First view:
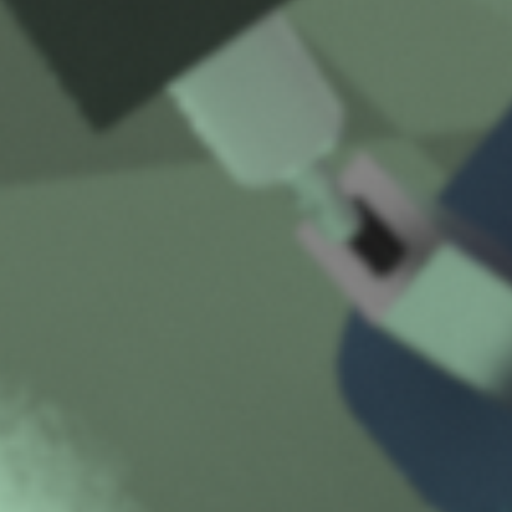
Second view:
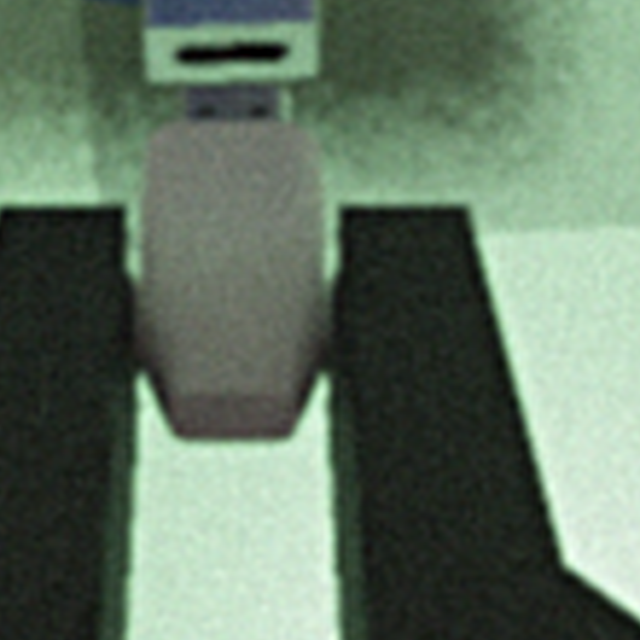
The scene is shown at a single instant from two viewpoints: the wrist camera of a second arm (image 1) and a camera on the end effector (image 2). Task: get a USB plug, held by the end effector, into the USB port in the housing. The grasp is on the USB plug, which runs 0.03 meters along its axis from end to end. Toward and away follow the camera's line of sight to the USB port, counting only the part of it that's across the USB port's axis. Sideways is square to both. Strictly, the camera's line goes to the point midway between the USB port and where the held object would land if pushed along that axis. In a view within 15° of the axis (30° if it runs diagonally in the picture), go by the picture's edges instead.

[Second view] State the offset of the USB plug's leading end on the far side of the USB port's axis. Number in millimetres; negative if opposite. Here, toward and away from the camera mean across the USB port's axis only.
0.0

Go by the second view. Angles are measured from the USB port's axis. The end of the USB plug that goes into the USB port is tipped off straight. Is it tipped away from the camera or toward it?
away

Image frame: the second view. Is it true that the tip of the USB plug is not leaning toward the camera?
Yes

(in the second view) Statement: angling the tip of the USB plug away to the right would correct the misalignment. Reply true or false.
false

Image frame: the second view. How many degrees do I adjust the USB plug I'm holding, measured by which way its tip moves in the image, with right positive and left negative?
-2°

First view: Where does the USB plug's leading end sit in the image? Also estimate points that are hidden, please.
(326, 208)

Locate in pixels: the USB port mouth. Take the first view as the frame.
(369, 237)

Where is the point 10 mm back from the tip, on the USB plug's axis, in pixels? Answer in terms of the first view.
(248, 88)

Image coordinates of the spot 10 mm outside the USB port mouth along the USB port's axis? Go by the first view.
(252, 160)

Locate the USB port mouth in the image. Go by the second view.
(231, 53)

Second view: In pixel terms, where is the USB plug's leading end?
(232, 97)

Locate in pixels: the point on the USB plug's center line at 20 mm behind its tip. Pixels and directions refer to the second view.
(232, 294)

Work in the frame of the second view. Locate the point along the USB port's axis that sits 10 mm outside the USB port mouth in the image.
(237, 174)

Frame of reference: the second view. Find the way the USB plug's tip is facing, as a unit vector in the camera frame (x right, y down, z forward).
[0.00, -0.75, 0.66]

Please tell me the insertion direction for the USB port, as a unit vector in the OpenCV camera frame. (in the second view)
[-0.04, -0.92, 0.38]

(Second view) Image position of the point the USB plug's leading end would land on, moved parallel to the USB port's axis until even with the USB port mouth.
(230, 53)

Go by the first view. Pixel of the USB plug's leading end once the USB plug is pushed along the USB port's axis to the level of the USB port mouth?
(368, 236)

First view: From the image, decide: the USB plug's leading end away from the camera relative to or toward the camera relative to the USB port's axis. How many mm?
0.1 mm away

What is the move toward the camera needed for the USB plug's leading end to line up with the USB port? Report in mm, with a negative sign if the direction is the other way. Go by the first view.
0.1
